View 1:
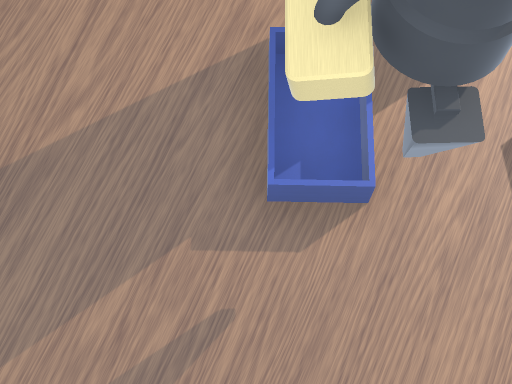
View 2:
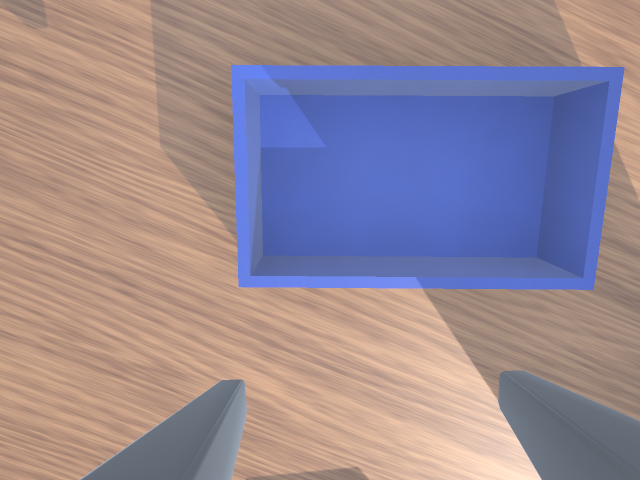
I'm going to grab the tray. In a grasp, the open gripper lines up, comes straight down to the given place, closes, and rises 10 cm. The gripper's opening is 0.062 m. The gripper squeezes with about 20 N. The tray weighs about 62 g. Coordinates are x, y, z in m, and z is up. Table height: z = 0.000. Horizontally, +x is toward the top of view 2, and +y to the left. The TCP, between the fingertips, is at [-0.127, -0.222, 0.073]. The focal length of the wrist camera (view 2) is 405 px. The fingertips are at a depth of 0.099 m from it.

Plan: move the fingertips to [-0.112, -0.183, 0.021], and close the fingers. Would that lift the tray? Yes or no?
No
